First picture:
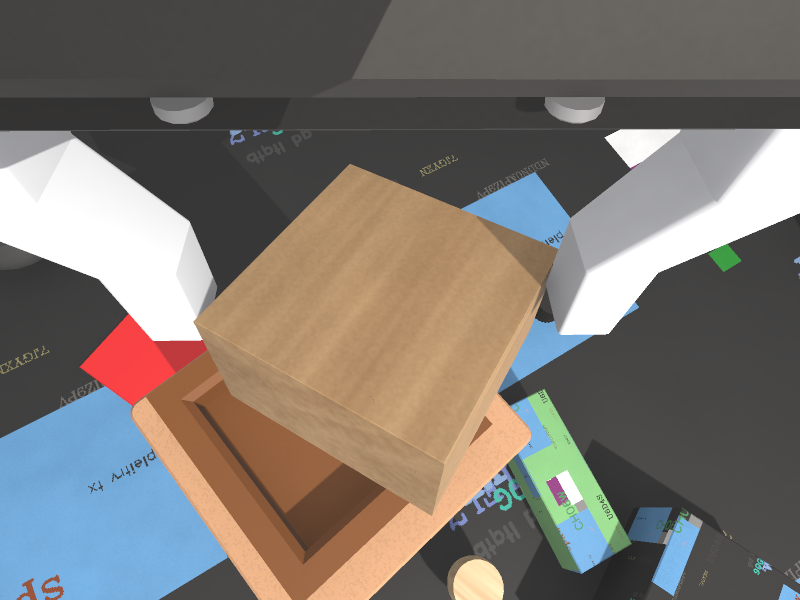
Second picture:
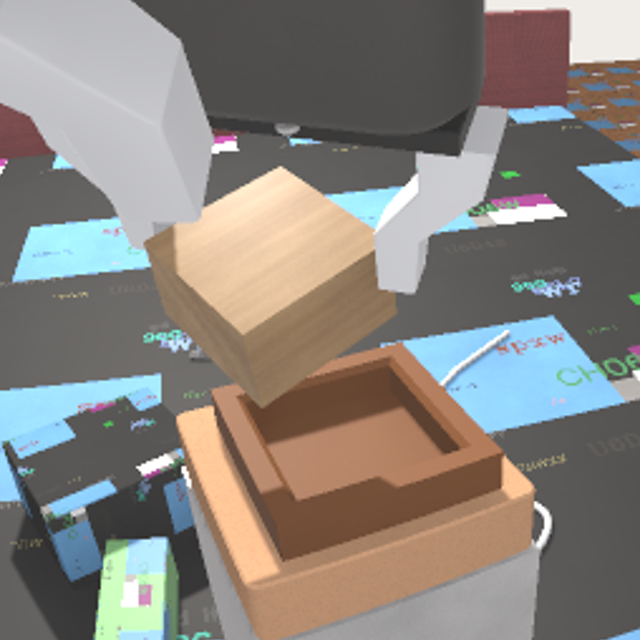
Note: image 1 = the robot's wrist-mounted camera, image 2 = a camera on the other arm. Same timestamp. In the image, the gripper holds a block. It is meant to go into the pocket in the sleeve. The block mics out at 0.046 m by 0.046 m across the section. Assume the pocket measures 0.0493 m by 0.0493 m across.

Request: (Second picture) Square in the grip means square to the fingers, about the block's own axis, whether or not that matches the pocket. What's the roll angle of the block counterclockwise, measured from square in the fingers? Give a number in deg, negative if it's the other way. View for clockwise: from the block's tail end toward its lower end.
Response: -32
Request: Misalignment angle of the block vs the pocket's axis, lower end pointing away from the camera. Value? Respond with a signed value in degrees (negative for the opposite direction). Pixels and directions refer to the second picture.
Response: 15
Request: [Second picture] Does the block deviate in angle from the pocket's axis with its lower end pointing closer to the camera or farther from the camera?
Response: farther
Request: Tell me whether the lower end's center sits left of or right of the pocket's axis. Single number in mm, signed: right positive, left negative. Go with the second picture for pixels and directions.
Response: -16.7
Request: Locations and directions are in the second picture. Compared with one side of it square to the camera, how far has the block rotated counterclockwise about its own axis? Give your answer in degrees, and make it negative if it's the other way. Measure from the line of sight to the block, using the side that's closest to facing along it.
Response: 29
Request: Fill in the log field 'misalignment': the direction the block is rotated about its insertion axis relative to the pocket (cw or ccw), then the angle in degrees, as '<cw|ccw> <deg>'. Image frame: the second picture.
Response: ccw 18
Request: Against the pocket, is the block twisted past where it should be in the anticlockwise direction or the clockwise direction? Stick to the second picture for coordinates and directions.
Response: anticlockwise
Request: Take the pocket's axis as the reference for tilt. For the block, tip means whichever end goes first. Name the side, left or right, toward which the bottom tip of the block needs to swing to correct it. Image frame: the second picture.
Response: left
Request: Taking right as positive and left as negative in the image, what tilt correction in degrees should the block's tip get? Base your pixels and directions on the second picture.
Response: -4°
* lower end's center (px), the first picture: (387, 361)
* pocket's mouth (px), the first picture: (321, 410)
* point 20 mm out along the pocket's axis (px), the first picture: (315, 396)
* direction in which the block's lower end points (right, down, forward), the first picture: [-0.02, 0.59, 0.80]
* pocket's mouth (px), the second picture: (347, 421)
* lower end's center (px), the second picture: (278, 315)
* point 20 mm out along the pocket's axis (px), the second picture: (342, 365)
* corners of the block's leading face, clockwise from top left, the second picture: (165, 314), (292, 237), (396, 314), (262, 408)
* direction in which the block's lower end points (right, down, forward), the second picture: [0.00, 0.81, 0.58]
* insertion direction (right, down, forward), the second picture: [-0.01, 0.94, 0.34]
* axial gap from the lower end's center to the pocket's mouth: 36.4 mm
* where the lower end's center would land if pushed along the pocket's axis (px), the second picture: (290, 421)
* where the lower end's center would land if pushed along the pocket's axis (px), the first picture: (381, 394)
